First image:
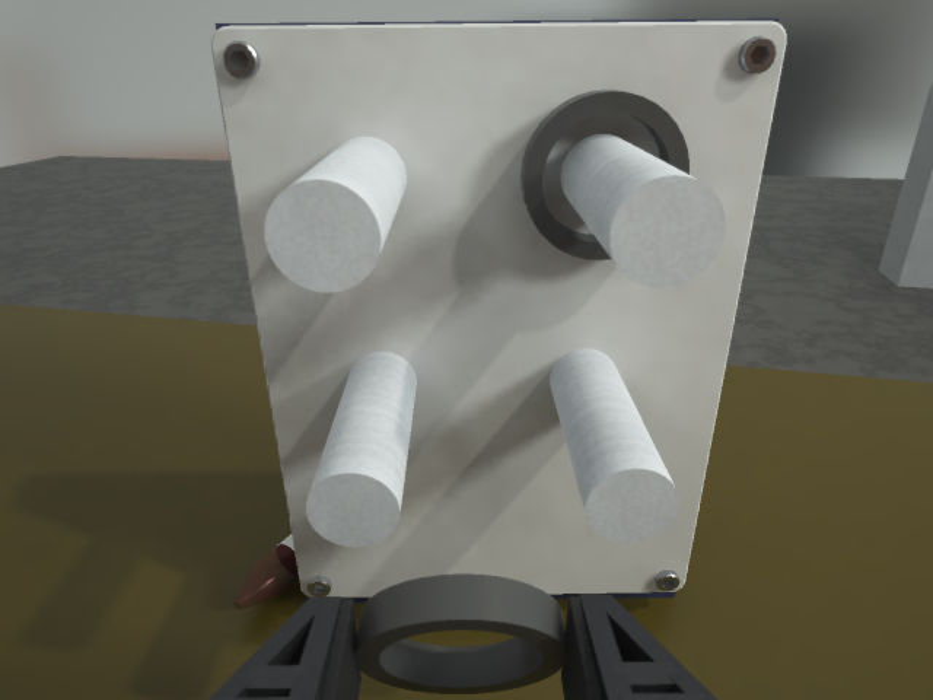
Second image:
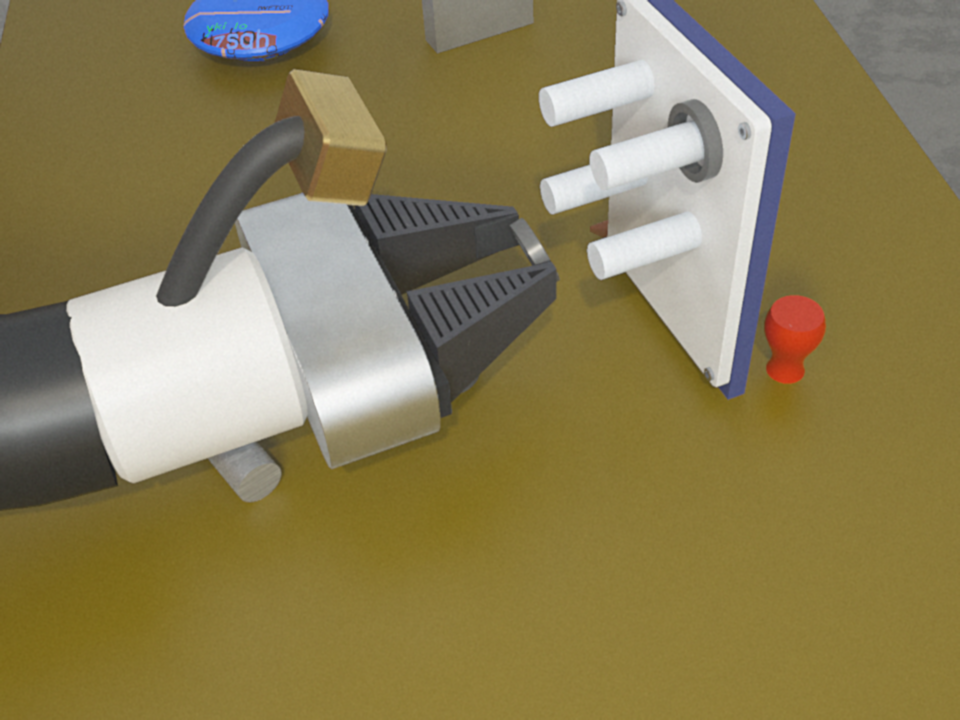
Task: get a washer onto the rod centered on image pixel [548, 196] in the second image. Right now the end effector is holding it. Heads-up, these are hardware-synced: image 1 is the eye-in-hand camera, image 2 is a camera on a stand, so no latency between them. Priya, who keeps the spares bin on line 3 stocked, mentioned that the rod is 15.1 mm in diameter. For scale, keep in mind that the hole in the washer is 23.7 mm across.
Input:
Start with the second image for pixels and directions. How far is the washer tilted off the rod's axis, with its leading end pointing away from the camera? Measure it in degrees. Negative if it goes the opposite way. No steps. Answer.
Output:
-14
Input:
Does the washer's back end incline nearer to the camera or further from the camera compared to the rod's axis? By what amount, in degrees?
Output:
further, 14°
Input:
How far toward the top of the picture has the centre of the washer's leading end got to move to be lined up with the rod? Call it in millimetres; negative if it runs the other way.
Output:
19.9
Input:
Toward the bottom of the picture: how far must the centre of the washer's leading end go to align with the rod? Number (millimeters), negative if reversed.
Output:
-19.9
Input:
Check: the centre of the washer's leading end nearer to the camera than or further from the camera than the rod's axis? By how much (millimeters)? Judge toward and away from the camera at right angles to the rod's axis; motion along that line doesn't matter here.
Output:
nearer, 4.9 mm
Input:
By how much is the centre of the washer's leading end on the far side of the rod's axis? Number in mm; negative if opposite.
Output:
-4.9
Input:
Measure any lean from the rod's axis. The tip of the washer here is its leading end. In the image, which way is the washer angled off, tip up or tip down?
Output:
Tip up
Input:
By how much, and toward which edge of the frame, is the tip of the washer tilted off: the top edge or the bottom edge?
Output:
14° toward the top edge
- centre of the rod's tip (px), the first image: [353, 511]
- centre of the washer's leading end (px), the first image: [461, 618]
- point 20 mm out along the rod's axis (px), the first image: [329, 613]
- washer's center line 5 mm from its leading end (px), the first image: [461, 653]
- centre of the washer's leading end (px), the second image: [541, 248]
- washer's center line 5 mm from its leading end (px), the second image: [530, 255]
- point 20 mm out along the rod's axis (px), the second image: [504, 210]
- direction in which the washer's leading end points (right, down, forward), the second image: [0.85, -0.52, -0.04]
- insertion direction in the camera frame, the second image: [0.92, -0.32, 0.22]
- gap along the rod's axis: 11.4 mm
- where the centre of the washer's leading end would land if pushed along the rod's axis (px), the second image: [565, 240]
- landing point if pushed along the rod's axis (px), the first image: [460, 562]
